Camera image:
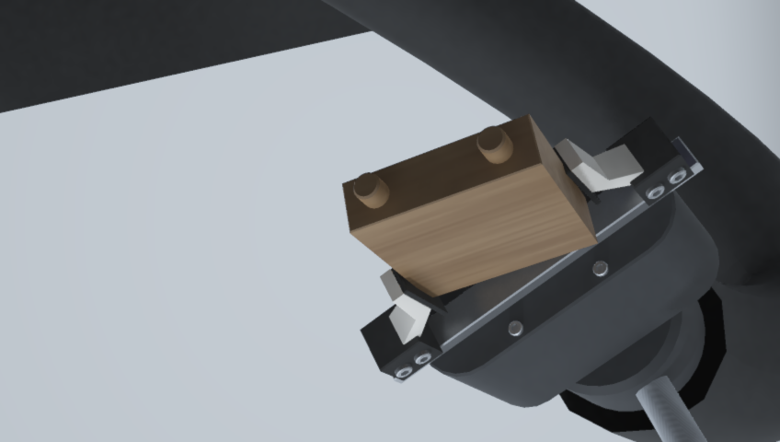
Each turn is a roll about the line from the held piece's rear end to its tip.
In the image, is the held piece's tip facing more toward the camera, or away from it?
toward

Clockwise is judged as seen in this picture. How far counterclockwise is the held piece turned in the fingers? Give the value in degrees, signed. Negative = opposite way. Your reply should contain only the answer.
-16.6

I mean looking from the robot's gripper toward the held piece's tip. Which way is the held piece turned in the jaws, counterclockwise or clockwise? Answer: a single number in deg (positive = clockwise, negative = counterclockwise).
-16.6

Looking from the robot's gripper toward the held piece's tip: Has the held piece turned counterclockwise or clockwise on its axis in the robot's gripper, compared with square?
counterclockwise
